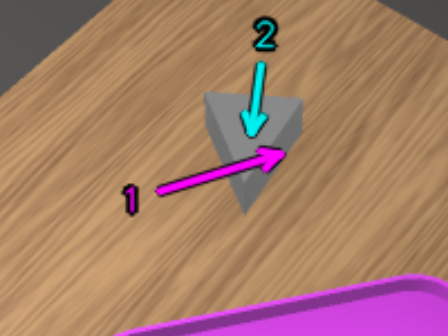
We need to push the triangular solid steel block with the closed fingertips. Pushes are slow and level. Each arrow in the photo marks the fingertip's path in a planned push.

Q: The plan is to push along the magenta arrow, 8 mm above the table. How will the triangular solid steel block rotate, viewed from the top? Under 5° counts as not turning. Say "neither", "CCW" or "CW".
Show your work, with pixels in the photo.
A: The push goes from (160, 191) to (280, 154).
In the photo, it goes mostly right.
The center of mass is at (250, 140). Projected to the push's height, it's at (250, 148).
The push's line passes below the center of mass.
Pushing right, below the center of mass, turns it counterclockwise.
Answer: CCW
